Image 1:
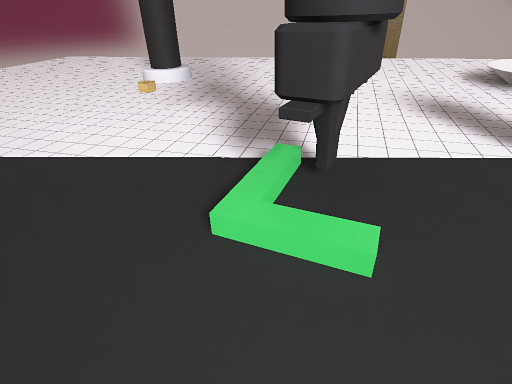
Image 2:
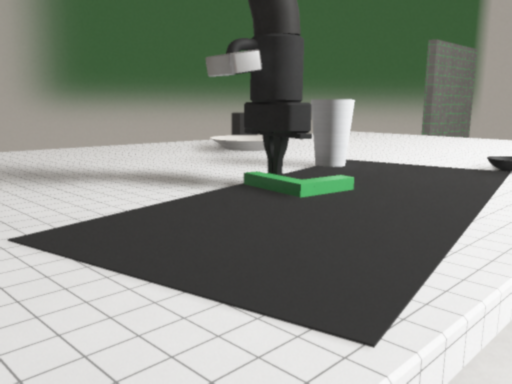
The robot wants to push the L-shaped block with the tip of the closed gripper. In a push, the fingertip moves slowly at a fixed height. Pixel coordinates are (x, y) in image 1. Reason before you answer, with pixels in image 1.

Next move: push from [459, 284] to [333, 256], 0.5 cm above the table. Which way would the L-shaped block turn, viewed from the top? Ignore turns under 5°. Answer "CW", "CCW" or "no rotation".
Center of mass: [278, 199]
Looking along the push, its line passes 3.6 cm left of the center of mass.
Pushing on the left turns it clockwise.
Answer: CW
